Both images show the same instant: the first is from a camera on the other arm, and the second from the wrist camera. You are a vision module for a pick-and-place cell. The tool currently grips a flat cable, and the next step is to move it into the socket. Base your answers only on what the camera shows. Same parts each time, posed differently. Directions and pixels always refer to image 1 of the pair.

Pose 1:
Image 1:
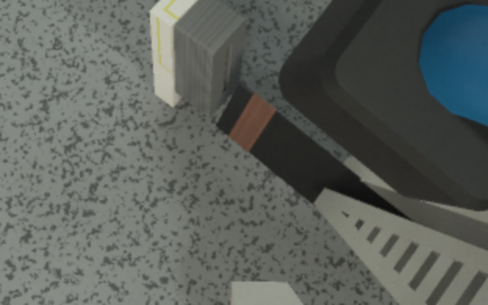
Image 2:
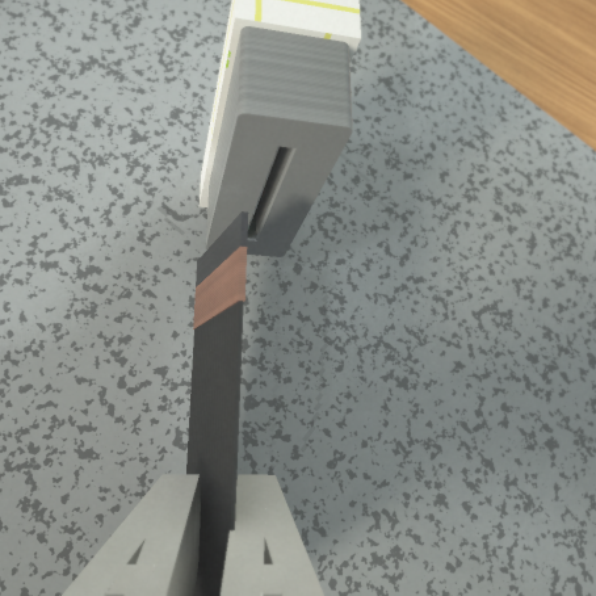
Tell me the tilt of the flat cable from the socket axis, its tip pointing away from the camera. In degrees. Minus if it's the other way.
-8
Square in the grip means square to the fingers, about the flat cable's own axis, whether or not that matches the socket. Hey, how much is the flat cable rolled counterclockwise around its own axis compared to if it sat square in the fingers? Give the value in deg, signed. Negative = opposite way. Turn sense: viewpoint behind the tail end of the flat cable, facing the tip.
-19
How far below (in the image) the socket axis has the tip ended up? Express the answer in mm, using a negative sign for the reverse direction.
+6.3
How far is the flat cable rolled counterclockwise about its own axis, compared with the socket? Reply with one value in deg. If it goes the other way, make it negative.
-8
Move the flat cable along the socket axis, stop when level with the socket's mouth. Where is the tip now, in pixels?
(212, 93)
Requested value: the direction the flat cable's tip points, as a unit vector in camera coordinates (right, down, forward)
[-0.77, -0.60, 0.22]

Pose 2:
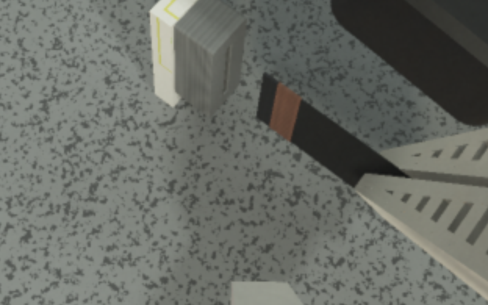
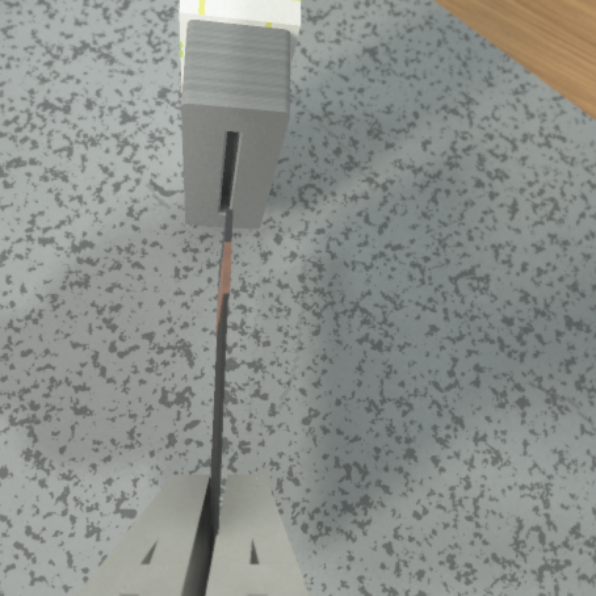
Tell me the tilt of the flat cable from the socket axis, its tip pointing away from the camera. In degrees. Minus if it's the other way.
0
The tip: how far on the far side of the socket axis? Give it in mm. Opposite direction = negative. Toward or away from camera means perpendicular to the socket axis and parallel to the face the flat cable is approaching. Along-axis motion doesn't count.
0.0
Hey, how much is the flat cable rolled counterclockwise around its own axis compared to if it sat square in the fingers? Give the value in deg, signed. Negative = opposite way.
-8
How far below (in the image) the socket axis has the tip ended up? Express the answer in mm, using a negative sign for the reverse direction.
+0.1
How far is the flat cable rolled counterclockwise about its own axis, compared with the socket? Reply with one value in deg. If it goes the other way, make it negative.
0
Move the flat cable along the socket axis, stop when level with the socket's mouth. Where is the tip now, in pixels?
(227, 71)
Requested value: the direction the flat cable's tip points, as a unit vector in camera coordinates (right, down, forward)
[-0.77, -0.54, 0.34]

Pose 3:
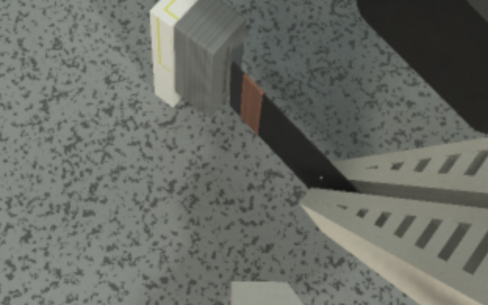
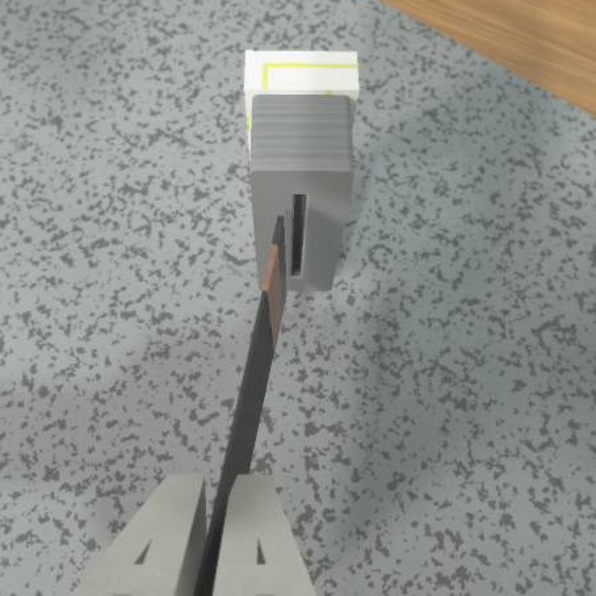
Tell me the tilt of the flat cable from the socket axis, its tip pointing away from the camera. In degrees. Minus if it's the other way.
+4
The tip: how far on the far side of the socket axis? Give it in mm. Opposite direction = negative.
-0.9
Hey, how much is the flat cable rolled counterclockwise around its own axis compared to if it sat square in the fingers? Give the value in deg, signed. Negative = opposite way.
+2
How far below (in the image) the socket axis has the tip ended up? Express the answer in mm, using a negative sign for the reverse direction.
+1.9
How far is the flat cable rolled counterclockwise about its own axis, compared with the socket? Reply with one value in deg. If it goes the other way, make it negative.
+2
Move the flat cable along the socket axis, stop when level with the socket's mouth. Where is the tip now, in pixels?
(221, 77)
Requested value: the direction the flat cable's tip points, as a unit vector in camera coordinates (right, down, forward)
[-0.63, -0.65, 0.41]
